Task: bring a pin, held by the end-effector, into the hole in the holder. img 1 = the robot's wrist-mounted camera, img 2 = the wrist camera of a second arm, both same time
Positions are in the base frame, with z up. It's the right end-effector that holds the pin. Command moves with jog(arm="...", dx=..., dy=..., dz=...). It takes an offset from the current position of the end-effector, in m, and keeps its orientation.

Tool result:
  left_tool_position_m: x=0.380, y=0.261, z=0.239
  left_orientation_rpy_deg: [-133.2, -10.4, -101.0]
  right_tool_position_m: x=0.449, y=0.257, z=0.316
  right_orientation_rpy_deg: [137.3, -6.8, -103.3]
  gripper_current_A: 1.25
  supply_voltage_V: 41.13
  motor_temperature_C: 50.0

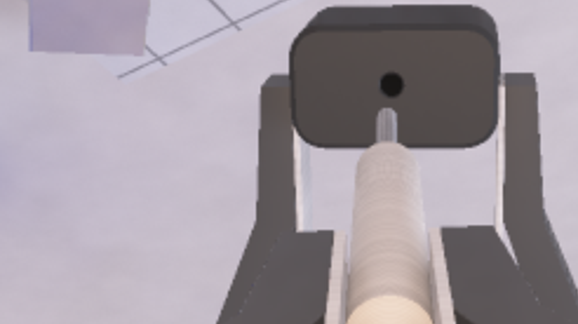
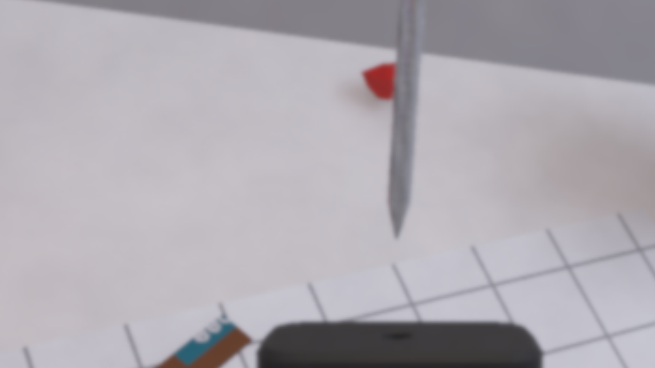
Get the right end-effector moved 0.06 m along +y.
jog(arm="right", dx=0.000, dy=0.060, dz=0.000)
